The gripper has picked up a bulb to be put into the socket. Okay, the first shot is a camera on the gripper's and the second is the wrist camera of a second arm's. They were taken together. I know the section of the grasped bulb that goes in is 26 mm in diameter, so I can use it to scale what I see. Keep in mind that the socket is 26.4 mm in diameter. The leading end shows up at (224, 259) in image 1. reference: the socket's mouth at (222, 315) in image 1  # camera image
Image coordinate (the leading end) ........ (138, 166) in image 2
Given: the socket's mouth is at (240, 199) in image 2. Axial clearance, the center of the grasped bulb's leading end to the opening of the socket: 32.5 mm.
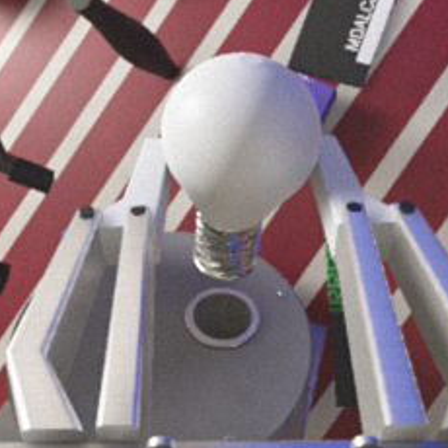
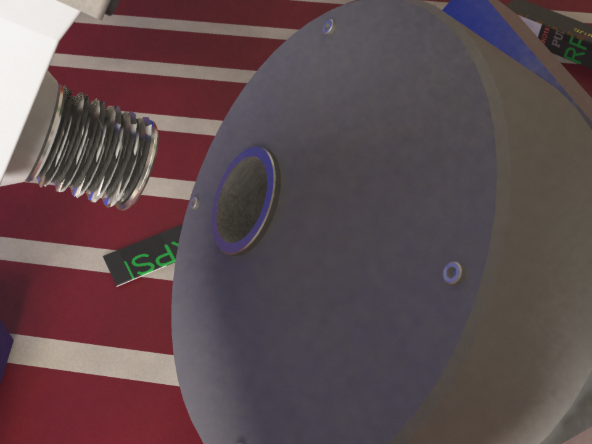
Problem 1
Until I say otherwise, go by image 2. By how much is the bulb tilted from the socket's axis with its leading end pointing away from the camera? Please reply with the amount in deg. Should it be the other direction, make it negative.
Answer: -3.4

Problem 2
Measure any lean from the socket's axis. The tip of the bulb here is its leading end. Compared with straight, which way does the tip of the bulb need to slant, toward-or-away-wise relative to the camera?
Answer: Away from the camera

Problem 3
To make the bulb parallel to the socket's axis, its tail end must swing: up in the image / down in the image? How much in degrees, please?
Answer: down, 1.0 degrees
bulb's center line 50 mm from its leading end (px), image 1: (238, 154)
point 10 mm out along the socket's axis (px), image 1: (223, 298)
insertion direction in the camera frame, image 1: [-0.02, 0.87, 0.49]
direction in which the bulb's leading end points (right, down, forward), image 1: [-0.09, 0.87, 0.49]
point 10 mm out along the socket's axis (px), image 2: (211, 189)
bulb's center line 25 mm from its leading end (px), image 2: (42, 132)
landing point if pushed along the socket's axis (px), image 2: (240, 199)
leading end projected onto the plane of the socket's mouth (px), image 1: (222, 315)
